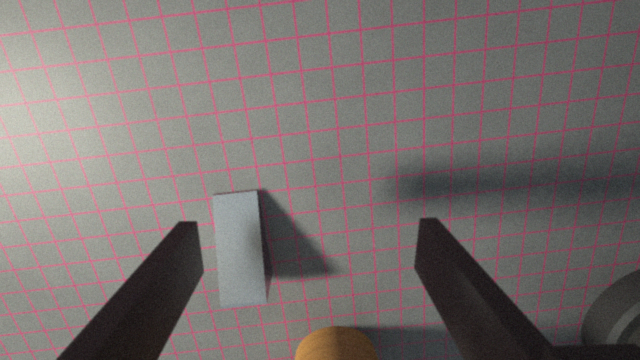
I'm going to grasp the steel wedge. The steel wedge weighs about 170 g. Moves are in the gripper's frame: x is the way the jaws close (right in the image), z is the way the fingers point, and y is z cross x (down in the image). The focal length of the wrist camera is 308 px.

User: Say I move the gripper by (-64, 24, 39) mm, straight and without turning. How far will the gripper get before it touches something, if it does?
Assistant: All the way

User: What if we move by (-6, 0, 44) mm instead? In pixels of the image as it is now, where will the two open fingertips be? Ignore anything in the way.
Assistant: (216, 202) and (376, 200)

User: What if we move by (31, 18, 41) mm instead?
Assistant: (290, 235) and (444, 232)
